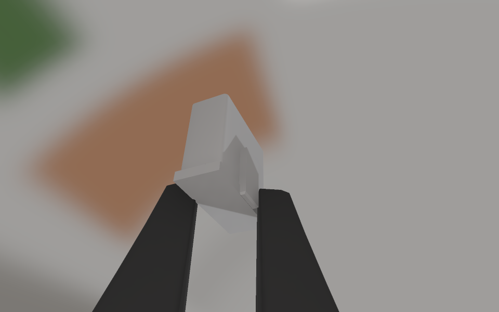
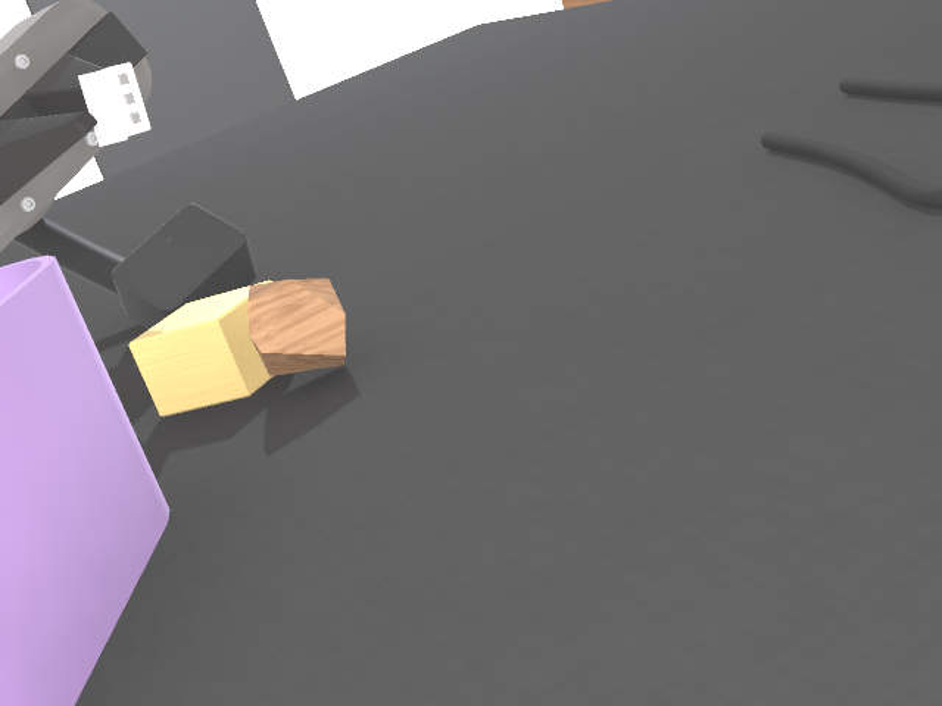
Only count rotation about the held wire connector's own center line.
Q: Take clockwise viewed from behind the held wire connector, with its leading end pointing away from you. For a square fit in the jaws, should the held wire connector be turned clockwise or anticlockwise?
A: clockwise
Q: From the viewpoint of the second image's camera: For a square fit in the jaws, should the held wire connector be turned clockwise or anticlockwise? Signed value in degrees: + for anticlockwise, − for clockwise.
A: 28
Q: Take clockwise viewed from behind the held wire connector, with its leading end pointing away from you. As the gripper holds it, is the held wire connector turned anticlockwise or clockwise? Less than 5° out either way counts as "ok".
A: anticlockwise
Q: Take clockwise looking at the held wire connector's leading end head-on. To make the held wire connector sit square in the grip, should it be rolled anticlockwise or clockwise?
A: anticlockwise
